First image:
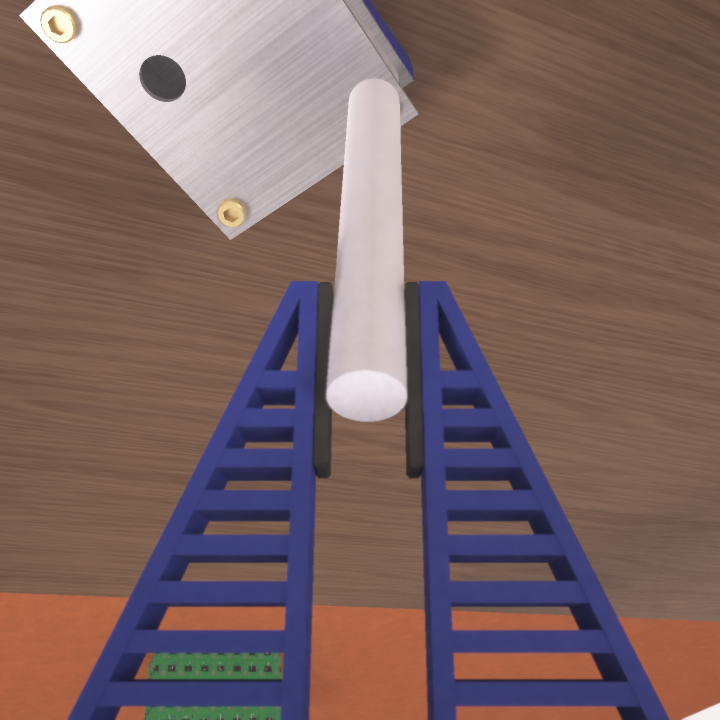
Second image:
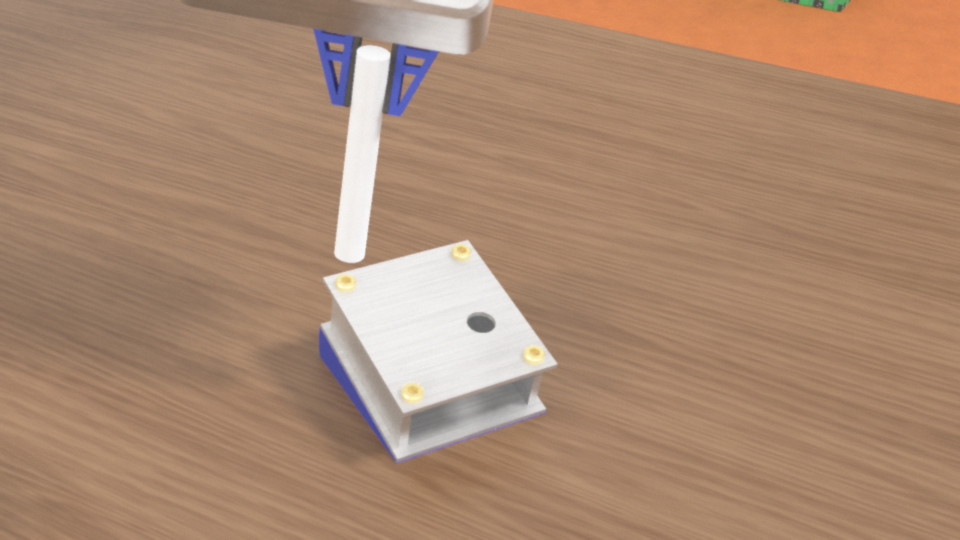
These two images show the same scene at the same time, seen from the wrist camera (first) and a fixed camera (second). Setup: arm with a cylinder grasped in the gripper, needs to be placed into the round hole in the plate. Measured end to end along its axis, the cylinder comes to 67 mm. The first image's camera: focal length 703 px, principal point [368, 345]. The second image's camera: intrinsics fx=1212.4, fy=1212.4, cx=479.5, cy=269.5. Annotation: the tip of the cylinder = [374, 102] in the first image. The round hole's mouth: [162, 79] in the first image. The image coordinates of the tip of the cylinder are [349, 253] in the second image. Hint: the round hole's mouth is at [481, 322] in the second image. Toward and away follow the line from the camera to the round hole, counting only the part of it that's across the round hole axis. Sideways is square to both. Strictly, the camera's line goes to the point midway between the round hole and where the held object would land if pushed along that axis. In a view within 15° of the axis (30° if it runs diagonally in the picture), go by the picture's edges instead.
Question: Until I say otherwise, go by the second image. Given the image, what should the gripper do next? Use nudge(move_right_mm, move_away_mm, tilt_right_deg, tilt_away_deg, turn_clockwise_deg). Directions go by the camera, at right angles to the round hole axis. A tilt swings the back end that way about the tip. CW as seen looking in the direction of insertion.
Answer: nudge(43.2, -0.2, -2, -8, 0)
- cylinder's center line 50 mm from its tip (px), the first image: [369, 293]
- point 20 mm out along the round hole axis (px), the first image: [137, 115]
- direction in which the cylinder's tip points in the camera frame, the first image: [0.02, -0.73, 0.69]
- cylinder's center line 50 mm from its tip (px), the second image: [367, 108]
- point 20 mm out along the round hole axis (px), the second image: [489, 277]
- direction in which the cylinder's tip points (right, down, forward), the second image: [-0.16, 0.81, 0.57]
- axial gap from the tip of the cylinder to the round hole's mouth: 22.1 mm
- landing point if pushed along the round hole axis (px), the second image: [345, 304]
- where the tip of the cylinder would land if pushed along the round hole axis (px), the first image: [373, 64]
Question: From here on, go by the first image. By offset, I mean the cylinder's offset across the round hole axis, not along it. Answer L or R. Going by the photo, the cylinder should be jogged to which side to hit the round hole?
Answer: L
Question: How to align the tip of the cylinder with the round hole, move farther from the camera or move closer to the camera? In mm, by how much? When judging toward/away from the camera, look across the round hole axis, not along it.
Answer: farther, 20.4 mm
